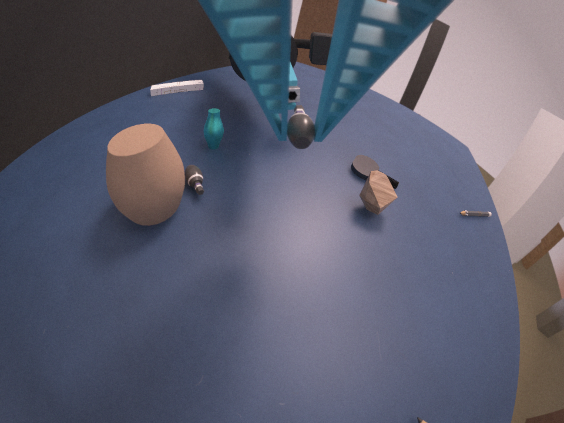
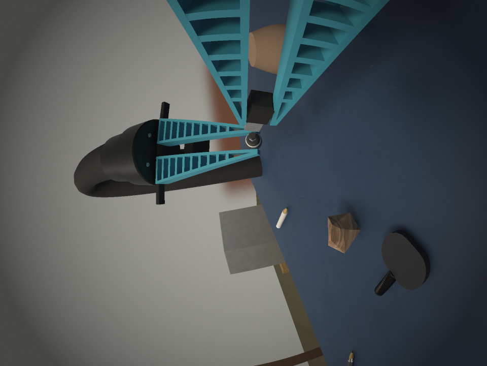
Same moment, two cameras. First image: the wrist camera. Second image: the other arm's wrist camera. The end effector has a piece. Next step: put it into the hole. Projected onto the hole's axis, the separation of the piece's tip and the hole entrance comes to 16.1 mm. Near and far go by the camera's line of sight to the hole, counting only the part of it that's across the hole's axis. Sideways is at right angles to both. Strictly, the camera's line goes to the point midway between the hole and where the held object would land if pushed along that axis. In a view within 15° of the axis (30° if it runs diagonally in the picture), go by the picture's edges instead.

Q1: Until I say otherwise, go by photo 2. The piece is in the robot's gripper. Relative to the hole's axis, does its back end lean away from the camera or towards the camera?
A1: away

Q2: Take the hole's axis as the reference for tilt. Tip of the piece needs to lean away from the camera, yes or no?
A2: Yes

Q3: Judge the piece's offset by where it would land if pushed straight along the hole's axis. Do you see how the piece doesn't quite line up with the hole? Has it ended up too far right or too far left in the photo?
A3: It's ended up too far right.

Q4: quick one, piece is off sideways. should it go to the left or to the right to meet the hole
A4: to the left
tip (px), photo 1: (299, 108)
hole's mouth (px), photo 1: (292, 95)
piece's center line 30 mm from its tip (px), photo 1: (301, 140)
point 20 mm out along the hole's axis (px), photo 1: (301, 103)
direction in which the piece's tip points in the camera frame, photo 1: [0.01, -0.87, 0.49]
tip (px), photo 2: (252, 135)
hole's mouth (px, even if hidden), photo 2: (251, 124)
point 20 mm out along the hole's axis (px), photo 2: (245, 137)
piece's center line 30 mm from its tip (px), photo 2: (254, 143)
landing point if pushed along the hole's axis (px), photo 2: (257, 125)
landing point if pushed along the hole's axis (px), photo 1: (292, 101)

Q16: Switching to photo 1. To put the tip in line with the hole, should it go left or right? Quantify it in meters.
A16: 0.000 m
